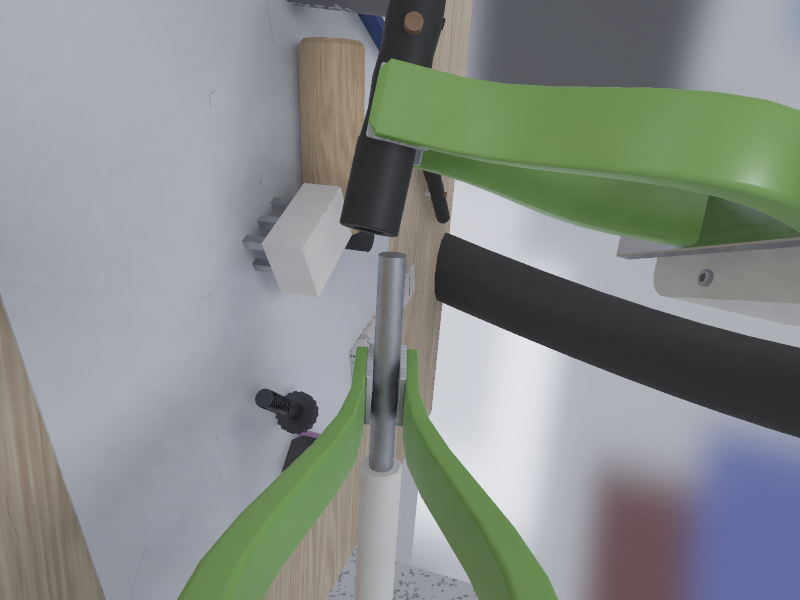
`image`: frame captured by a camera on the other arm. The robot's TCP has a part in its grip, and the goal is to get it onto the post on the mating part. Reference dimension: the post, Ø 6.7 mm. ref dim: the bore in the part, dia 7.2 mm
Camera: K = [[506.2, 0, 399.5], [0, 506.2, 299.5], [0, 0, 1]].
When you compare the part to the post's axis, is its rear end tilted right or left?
right
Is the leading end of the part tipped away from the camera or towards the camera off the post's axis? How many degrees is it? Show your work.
If it were straight, the part would be seen about 79° from end-on
It's seen about 96° from end-on
Its rear end leans 96 - 79 = 17° away from the camera, so its leading end points towards the camera
Final answer: towards, 17 degrees
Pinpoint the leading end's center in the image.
[368, 230]
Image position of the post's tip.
[392, 254]
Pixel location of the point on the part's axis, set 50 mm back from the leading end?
[414, 19]
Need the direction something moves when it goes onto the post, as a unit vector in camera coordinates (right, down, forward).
[-0.06, 0.95, 0.31]
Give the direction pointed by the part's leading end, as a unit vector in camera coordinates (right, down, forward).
[-0.21, 0.98, 0.02]
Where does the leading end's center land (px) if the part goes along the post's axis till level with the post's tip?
[367, 253]
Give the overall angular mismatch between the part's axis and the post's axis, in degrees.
19 degrees
